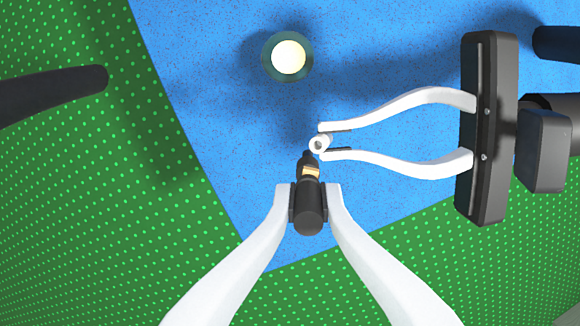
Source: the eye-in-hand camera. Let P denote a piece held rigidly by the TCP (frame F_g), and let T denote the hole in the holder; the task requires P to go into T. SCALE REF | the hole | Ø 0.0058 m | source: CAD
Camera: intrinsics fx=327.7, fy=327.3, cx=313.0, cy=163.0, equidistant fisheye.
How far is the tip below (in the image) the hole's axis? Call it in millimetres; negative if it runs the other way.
-0.1
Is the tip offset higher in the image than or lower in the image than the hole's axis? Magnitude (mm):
higher, 0.1 mm
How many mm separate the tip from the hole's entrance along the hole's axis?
Can't tell exactly from nearly end-on: about 16 to 37 mm. A side view would help.
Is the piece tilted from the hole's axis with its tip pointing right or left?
left
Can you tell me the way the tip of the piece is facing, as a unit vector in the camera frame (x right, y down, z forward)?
[-0.02, -0.39, 0.92]
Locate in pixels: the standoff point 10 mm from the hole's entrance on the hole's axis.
(314, 148)
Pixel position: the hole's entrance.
(317, 145)
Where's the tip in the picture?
(307, 154)
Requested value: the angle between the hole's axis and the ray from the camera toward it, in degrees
13°
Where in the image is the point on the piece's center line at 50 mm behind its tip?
(308, 202)
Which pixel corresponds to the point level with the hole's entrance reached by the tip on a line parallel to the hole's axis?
(317, 145)
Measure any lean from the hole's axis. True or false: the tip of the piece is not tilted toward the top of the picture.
False
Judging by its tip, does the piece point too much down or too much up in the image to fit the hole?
up
